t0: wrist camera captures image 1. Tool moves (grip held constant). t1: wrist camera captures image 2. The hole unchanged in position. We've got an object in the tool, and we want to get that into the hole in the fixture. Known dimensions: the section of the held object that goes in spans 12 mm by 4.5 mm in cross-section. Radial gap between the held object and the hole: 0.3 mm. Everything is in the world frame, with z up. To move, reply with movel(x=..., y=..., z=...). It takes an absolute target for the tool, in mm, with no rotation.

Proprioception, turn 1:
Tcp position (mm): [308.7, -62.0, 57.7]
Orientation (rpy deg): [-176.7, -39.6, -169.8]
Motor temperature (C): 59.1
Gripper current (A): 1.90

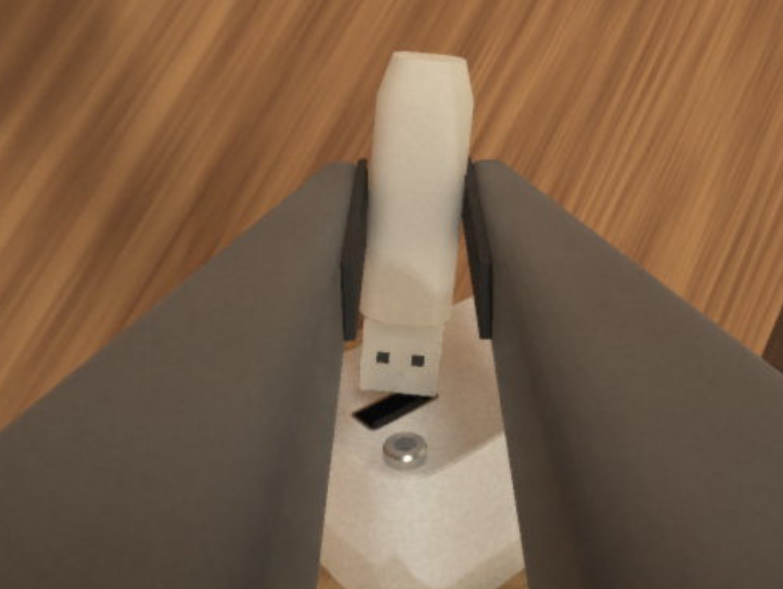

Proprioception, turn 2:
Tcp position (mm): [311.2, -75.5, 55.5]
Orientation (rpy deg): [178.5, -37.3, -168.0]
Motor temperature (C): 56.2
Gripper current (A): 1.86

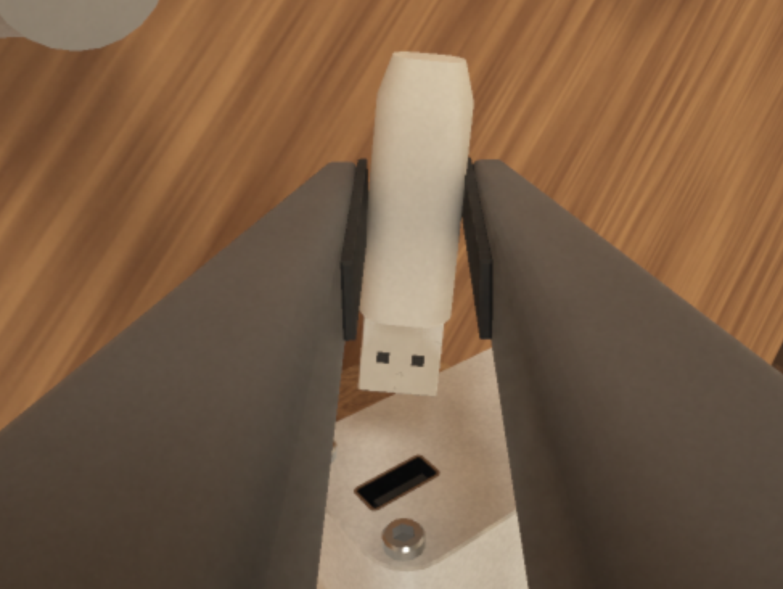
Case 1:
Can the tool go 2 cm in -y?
movel(x=311.2, y=-95.5, z=55.5)
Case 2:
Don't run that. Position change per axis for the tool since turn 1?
[2.5, -13.5, -2.2]
